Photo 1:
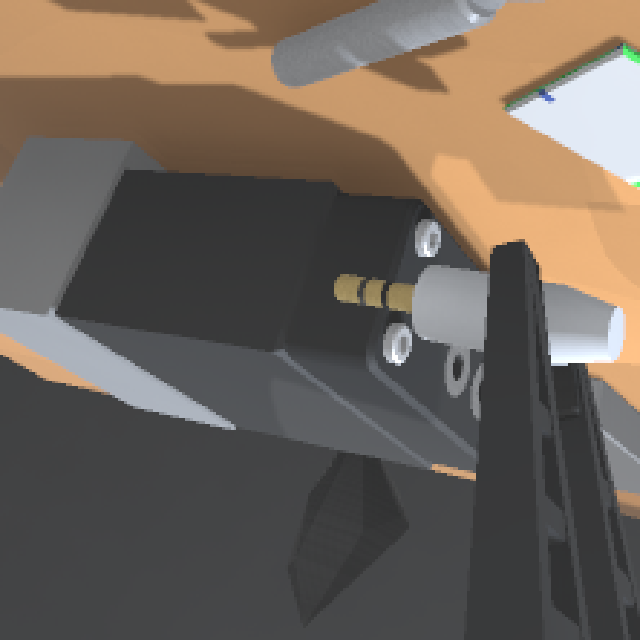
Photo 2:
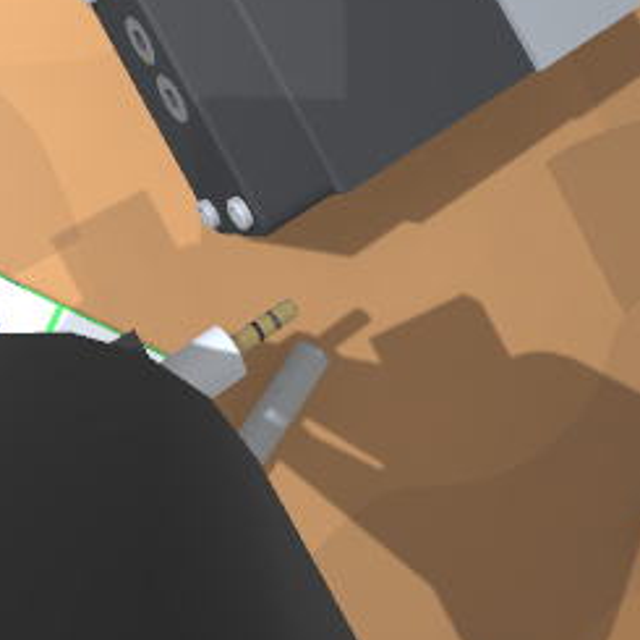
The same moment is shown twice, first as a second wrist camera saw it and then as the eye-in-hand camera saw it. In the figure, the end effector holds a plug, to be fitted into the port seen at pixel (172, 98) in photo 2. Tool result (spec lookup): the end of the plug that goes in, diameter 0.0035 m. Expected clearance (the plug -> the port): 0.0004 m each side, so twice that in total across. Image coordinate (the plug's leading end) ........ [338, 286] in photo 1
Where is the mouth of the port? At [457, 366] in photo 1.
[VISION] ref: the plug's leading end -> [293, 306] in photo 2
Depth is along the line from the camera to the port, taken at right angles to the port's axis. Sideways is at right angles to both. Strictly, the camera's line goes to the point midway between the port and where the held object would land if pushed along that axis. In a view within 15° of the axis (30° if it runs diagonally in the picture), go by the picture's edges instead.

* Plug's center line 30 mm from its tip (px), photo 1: [546, 321]
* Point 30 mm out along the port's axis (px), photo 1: [634, 394]
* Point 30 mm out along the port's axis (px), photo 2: [26, 180]
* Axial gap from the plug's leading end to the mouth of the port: 0 mm
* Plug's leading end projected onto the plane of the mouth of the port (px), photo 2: [294, 305]
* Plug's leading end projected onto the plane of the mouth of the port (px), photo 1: [337, 286]
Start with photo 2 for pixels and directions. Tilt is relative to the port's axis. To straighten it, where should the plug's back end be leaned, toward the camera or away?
It should be leaned away from the camera.
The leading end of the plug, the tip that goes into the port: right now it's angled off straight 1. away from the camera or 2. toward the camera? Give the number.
1
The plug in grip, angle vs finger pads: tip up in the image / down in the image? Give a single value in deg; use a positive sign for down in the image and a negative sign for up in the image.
+2
